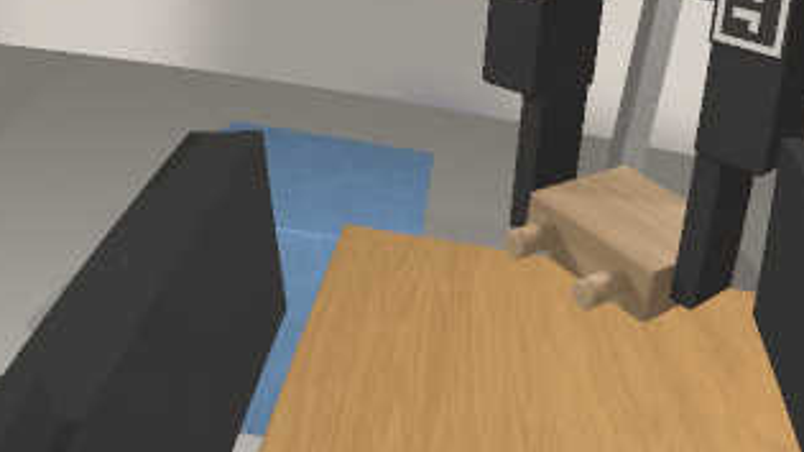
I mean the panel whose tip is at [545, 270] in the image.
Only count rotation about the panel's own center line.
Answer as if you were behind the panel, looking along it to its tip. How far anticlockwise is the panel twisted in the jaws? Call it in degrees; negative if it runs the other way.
6
